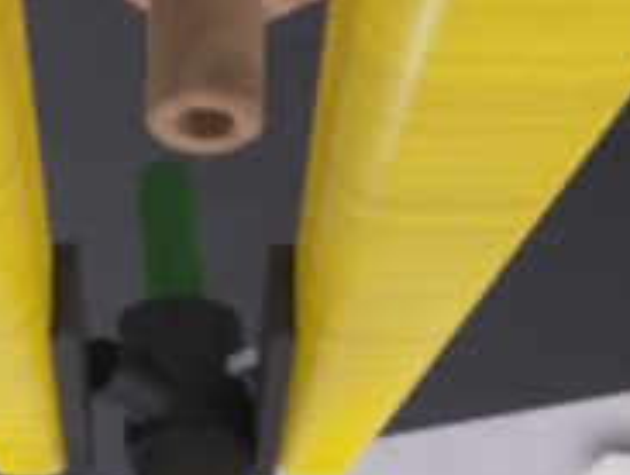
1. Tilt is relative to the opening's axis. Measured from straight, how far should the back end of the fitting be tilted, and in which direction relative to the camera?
3.4°, away from the camera
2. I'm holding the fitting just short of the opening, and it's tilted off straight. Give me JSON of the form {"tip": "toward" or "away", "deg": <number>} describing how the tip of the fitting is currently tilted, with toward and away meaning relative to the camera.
{"tip": "away", "deg": 3.4}
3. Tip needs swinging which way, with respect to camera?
Toward the camera.
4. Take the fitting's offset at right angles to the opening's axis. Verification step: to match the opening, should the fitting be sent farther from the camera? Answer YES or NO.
YES
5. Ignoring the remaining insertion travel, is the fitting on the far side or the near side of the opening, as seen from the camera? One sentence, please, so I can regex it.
It is on the near side.
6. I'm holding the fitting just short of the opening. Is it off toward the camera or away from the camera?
It's off toward the camera.
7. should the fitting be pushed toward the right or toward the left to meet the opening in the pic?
toward the right
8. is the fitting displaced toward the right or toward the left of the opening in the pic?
toward the left
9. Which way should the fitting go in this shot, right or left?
It should go right.
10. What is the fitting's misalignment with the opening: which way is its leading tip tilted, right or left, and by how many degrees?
Left, 5.3 degrees
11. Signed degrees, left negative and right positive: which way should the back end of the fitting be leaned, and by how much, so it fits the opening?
-5.3°
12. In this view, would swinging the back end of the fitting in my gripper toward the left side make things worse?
No
